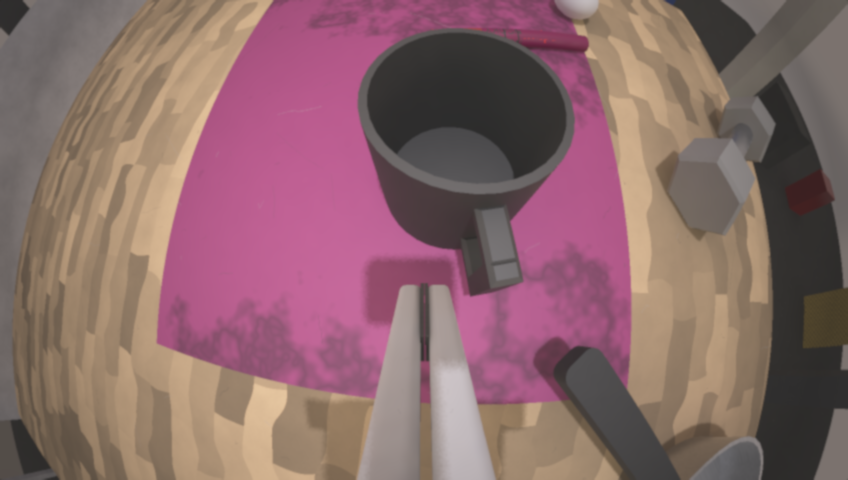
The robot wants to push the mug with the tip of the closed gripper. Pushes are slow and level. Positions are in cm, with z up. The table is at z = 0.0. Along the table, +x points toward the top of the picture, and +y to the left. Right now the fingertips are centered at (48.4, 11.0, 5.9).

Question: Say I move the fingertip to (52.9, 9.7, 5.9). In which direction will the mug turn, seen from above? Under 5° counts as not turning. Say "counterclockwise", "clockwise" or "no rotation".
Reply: no rotation
